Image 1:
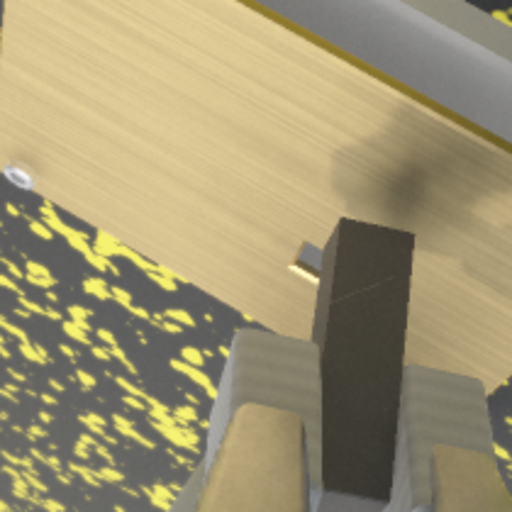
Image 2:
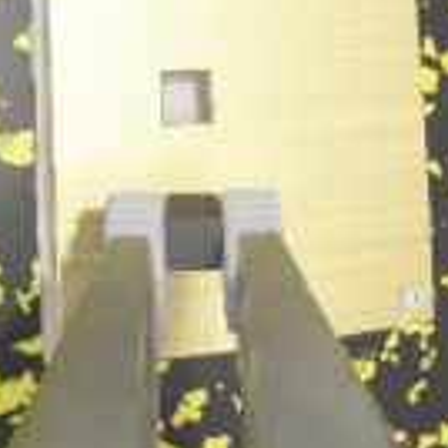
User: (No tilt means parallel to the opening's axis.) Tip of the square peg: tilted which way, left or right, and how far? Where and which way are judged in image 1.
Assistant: 18° to the left

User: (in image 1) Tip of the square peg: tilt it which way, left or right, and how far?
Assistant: 18° to the right

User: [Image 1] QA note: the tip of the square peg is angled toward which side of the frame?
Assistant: Left

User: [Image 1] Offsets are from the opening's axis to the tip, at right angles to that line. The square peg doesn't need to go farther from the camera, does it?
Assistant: Yes, it does.

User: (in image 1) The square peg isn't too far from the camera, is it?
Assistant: No, it isn't.

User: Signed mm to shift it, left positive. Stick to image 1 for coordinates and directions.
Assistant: 1.9 mm

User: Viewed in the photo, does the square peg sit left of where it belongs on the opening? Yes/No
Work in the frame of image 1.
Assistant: No
